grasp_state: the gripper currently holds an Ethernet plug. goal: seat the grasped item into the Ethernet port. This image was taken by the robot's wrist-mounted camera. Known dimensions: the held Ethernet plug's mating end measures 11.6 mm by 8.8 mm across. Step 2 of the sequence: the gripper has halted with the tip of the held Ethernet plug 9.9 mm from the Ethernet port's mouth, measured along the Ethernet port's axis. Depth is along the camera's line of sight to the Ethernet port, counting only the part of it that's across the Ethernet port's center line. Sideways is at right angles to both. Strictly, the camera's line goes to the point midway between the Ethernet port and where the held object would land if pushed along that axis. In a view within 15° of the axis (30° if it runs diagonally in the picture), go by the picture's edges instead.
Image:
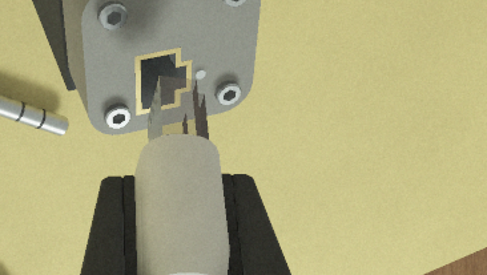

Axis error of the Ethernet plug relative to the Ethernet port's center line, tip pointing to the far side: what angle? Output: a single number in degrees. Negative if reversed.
-2

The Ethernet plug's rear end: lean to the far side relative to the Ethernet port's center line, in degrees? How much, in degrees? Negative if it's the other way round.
2
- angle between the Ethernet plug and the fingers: 0 degrees
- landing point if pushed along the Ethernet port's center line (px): [154, 68]

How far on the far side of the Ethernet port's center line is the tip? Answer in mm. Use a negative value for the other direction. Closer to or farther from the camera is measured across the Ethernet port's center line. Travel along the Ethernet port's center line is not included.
-3.5

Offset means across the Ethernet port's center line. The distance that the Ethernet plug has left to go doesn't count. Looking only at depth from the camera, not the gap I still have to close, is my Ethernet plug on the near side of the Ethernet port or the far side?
It's on the near side.

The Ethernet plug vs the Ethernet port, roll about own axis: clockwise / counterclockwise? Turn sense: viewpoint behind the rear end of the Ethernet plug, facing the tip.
clockwise

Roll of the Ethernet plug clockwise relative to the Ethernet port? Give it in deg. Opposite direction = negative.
10
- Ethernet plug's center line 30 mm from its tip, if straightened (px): [234, 215]

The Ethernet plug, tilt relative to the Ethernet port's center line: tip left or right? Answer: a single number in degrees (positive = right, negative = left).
18

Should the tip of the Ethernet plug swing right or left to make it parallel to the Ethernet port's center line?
left
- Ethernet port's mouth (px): [158, 82]
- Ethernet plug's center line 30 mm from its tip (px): [180, 239]
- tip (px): [171, 99]
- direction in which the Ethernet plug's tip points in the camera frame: [0.00, -0.79, 0.61]
